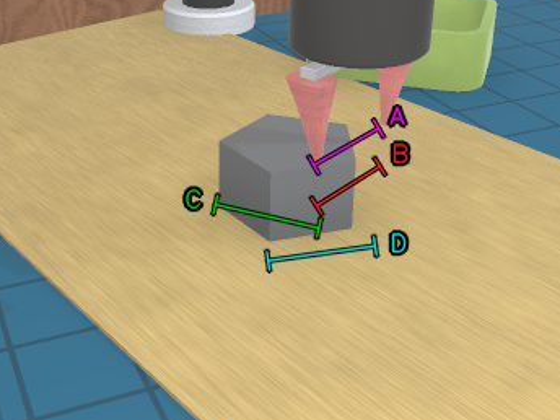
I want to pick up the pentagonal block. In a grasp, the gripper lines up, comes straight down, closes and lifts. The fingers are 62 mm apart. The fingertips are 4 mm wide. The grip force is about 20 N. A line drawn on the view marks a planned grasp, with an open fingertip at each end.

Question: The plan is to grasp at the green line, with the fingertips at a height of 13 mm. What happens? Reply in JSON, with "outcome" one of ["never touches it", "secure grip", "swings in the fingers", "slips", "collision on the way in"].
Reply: {"outcome": "slips"}
